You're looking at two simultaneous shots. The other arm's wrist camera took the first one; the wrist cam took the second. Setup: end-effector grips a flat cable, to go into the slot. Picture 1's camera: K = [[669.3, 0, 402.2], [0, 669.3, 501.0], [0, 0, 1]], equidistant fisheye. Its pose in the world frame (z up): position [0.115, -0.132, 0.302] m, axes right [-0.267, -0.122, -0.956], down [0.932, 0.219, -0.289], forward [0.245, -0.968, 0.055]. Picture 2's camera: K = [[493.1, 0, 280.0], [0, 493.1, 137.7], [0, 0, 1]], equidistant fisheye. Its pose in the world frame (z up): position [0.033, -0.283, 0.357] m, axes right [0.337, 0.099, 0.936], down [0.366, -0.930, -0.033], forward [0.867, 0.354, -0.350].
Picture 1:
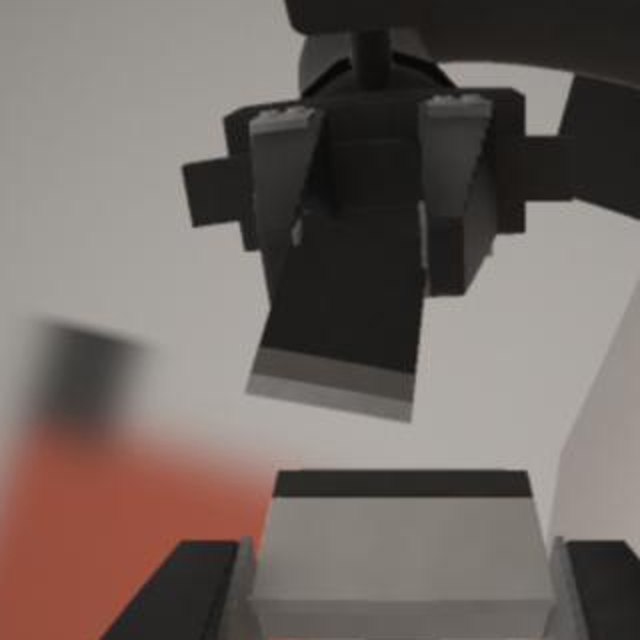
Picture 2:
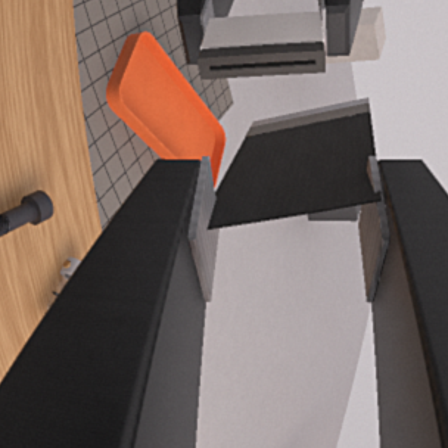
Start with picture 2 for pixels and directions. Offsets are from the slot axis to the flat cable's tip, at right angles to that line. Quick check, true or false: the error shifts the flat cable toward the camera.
True
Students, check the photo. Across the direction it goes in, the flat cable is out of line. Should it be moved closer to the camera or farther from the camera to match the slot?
Farther
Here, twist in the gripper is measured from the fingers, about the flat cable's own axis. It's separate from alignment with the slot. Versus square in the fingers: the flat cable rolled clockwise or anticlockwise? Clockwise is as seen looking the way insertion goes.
anticlockwise
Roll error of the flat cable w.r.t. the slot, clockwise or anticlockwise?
anticlockwise
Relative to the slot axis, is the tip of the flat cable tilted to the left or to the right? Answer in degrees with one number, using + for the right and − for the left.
7
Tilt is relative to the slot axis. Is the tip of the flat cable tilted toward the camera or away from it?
away
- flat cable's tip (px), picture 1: (327, 408)
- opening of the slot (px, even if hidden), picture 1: (402, 489)
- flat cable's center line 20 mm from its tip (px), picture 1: (345, 320)
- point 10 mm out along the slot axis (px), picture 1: (402, 446)
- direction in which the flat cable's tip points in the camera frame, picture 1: [-0.09, 0.87, -0.49]
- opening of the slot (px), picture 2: (261, 65)
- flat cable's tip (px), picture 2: (310, 110)
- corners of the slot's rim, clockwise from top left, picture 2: (208, 66), (315, 60), (315, 64), (209, 70)
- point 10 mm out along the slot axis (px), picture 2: (260, 87)
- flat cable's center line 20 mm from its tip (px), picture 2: (302, 142)
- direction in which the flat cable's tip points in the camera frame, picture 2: [0.13, -0.36, 0.92]
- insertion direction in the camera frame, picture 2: [0.01, -0.66, 0.75]
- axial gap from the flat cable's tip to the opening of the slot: 20.6 mm
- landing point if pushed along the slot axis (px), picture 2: (307, 62)
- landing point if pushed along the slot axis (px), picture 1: (314, 488)
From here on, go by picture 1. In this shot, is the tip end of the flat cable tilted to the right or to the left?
It's tilted to the left.
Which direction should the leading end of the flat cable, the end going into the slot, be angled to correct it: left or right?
right
